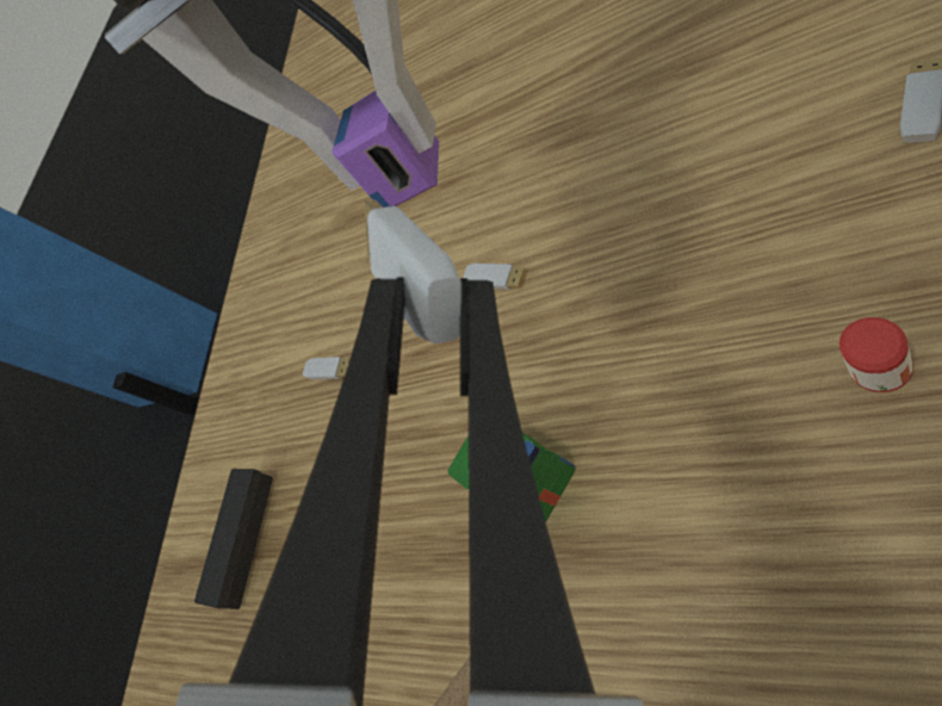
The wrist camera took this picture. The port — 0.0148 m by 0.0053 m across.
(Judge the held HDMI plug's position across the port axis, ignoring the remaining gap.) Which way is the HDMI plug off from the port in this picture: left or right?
left

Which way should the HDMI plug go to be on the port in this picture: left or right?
right

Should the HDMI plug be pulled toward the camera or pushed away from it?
pushed

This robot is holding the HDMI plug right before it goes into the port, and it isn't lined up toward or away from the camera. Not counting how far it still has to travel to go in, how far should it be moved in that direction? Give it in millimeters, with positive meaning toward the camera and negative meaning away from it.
-2.0 mm

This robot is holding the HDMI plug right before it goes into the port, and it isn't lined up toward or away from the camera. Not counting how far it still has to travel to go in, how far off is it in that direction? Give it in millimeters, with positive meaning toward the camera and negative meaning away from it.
+2.0 mm

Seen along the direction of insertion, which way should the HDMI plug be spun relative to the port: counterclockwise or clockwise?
It should be spun counterclockwise.

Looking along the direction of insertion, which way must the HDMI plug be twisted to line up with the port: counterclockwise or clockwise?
counterclockwise

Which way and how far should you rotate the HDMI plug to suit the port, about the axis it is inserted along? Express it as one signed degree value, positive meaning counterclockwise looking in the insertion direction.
+35°

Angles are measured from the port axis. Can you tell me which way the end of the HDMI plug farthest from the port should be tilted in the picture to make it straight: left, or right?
Left

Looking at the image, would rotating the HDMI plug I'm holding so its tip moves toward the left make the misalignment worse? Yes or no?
Yes

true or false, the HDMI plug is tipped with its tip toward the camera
false
